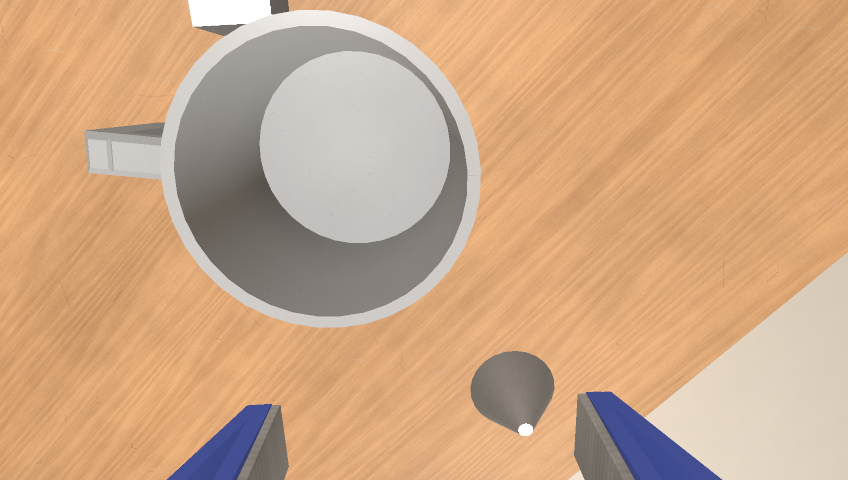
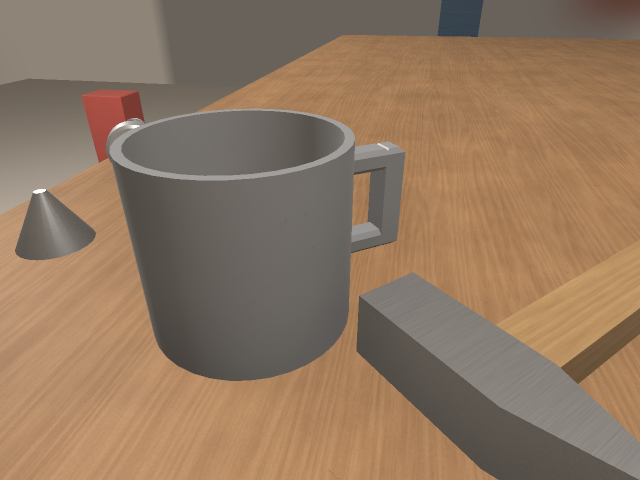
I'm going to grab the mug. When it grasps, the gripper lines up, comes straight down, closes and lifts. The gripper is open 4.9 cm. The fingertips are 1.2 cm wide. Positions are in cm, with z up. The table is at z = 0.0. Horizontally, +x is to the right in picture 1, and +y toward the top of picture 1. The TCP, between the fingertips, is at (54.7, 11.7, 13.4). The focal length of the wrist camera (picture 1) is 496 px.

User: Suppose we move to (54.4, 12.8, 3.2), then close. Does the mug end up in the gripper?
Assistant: Yes.
